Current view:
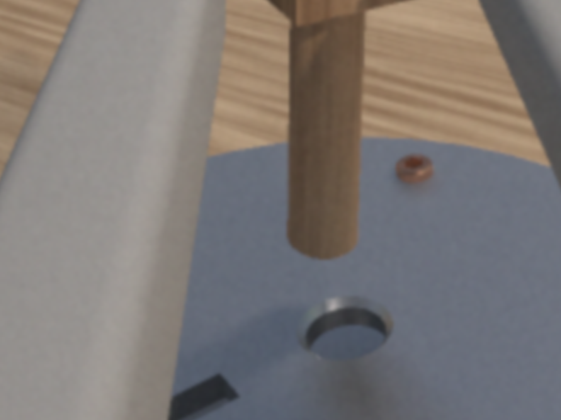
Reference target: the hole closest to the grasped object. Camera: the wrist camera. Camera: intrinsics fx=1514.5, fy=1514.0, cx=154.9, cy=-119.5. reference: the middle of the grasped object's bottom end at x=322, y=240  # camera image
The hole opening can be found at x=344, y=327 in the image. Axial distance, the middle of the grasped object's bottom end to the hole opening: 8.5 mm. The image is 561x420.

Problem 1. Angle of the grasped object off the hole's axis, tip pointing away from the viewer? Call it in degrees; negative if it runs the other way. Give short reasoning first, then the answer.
If it were straight, the grasped object would be seen about 55° from end-on
It's seen about 54° from end-on
Its top leans 55 - 54 = 1° toward the viewer, so its tip points away from the viewer
Answer: 1
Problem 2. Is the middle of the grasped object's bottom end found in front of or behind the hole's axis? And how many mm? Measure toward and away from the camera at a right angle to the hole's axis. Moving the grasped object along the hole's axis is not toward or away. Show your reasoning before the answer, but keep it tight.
Tip at x=322, y=240, hole at x=344, y=327
Gap along the axis ≈ 8.5 mm
Pushed straight in, it lands at x=334, y=304
Its miss has a component of 24.5 px away from the viewer
Scale that way ≈ 5.87 px/mm
Offset = 24.5 / 5.87 = 4.2 mm
Answer: behind, 4.2 mm
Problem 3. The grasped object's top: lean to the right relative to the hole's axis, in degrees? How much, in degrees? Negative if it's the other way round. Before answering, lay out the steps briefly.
Tip at x=322, y=240
20 mm back along its center line: x=326, y=79
If it were straight, that would be at x=291, y=81
The difference has a component of 33.9 px to the right
At about 9.67 px/mm, that's 33.9 / 9.67 = 3.5 mm
Its top leans asin(3.5 / 20) = 10° that way, so its tip points to the left
Answer: 10
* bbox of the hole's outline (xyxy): [304, 301, 385, 355]
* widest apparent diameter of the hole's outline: 82 px
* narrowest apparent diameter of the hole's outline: 53 px
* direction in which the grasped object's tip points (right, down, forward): [0.02, 0.93, 0.38]
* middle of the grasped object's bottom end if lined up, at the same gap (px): x=332, y=262
